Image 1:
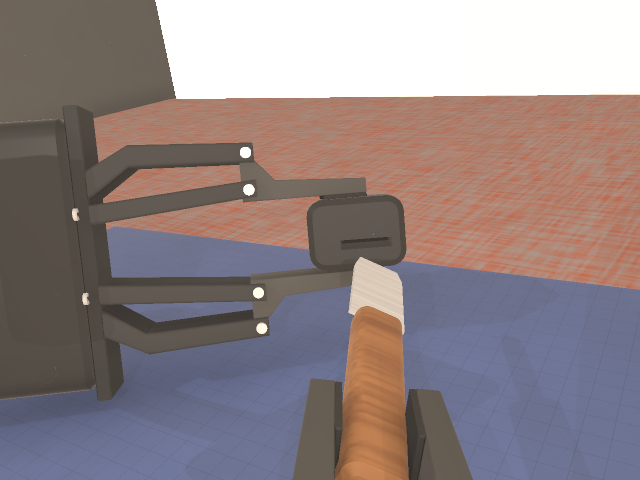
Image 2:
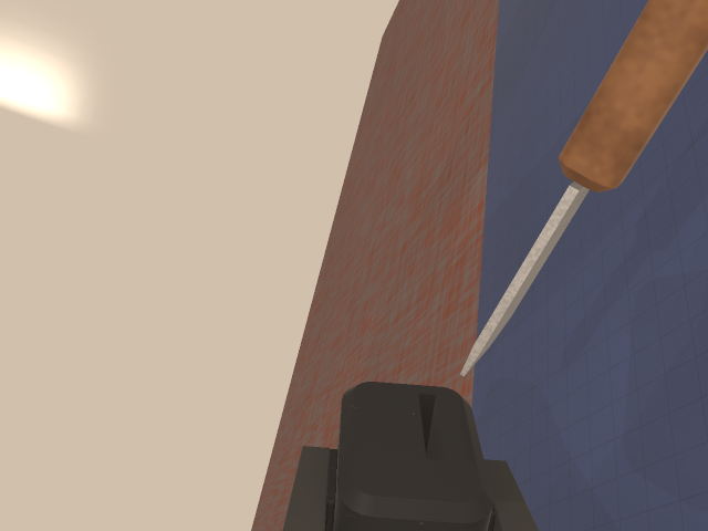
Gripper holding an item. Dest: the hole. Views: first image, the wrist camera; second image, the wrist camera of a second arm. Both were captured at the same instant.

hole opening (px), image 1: (366, 243)
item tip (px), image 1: (378, 265)
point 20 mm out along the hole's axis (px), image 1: (367, 248)
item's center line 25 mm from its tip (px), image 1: (377, 296)
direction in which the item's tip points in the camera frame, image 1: [0.10, -0.38, 0.92]
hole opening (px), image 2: (431, 424)
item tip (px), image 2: (475, 360)
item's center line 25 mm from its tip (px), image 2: (535, 260)
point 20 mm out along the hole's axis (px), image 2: (445, 342)
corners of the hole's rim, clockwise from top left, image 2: (418, 393), (435, 394), (446, 460), (426, 459)
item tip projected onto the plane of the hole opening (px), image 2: (464, 416)
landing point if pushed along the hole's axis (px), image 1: (376, 260)
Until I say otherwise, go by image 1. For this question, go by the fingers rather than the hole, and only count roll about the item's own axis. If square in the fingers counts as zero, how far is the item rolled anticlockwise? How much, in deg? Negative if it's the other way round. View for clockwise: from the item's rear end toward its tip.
-18
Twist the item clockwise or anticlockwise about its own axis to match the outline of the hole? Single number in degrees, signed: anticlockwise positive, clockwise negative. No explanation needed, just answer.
30
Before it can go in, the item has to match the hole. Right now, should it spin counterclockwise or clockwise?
counterclockwise
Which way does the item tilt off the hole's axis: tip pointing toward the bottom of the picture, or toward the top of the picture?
up
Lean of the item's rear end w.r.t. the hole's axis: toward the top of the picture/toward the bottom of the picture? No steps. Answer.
down
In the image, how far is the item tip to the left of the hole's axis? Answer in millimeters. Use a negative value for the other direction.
-4
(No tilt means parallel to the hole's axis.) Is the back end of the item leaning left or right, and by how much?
Left, 3°
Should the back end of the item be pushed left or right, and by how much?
Right, 3°
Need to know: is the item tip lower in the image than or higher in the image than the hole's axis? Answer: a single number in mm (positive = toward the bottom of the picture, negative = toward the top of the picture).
7
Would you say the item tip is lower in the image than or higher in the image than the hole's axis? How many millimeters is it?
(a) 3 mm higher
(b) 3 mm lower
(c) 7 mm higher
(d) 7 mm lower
d
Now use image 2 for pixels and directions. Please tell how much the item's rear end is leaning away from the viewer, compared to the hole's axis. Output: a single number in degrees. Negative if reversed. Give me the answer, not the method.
-1
